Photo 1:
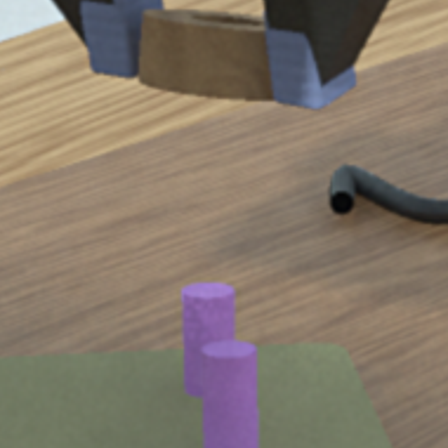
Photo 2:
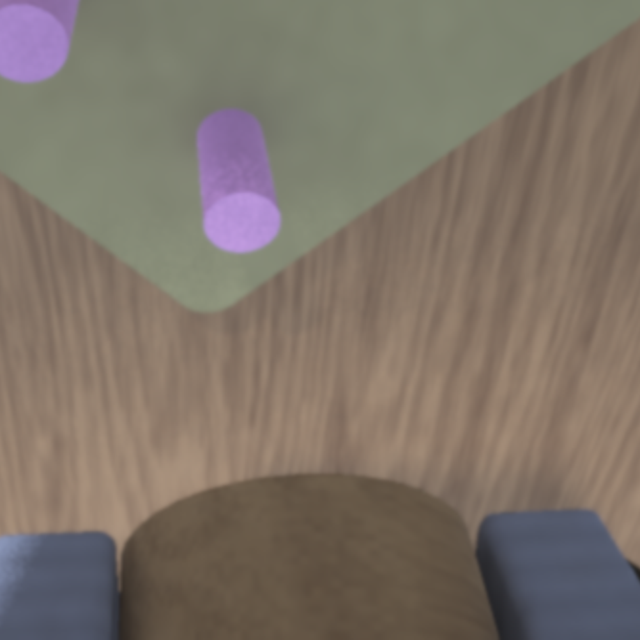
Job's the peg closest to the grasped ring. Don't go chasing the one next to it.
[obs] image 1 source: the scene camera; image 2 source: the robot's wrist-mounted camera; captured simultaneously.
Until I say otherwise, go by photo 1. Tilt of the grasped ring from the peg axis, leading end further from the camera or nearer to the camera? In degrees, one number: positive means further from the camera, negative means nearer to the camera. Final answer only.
-7
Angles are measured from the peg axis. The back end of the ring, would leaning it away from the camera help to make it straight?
No
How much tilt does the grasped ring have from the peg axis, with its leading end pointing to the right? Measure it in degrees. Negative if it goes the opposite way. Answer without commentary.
-6
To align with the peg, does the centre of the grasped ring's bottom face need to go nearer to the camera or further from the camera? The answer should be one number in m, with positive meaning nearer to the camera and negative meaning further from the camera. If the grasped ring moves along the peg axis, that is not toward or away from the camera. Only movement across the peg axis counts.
0.007
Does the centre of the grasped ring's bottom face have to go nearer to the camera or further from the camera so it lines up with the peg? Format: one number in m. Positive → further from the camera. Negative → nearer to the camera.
-0.007
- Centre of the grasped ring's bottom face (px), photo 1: [223, 89]
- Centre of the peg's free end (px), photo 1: [207, 290]
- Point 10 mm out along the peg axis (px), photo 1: [206, 235]
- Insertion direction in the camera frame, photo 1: [-0.01, 0.91, 0.40]
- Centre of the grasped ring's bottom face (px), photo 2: [293, 553]
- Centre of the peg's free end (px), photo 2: [242, 223]
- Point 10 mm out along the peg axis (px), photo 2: [251, 283]
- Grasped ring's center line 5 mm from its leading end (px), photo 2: [301, 621]
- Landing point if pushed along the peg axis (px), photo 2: [251, 268]
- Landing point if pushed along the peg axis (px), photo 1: [227, 279]
